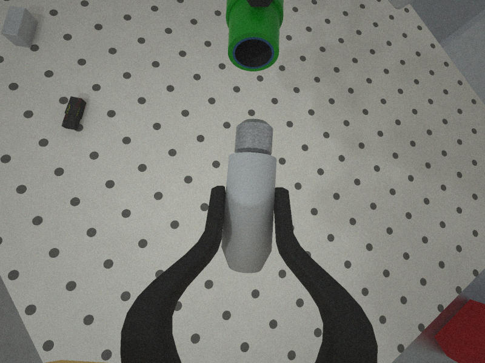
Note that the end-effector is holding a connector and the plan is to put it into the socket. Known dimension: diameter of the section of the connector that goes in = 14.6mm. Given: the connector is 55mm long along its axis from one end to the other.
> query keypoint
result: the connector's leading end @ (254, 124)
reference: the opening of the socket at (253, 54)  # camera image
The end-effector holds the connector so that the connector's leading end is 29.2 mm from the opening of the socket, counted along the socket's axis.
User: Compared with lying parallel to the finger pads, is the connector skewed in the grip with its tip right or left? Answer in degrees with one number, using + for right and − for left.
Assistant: 3

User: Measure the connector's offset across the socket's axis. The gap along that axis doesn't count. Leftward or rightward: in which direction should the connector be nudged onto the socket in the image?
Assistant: Leftward

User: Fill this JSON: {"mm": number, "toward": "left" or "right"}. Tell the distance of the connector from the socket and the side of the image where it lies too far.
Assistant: {"mm": 2, "toward": "right"}

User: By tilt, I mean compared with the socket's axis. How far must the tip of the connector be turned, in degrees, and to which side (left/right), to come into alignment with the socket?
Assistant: 2 degrees, left

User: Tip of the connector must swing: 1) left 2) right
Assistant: 1

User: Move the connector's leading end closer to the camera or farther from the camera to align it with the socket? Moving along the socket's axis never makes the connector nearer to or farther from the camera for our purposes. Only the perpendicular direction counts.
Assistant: Closer

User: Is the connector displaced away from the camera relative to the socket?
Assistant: Yes
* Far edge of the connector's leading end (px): (254, 128)
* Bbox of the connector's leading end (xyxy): [242, 118, 267, 128]
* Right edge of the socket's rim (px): (271, 54)
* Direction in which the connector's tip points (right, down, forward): [0.07, -0.99, 0.10]
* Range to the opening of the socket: 9.7 cm
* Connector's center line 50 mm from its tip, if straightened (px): (251, 253)
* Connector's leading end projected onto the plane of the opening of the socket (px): (256, 57)
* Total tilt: 2°
